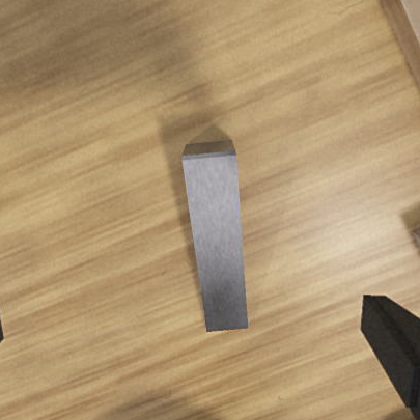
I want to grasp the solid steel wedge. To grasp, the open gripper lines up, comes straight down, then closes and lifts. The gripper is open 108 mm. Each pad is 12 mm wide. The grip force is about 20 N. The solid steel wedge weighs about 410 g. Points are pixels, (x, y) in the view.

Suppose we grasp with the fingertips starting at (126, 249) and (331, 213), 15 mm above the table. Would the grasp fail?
No
